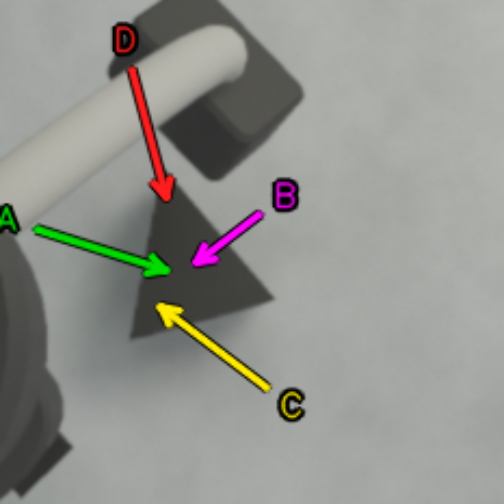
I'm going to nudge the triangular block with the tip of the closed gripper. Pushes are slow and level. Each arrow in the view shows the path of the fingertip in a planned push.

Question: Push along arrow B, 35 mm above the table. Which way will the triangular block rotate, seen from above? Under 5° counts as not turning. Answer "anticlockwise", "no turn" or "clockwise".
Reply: no turn
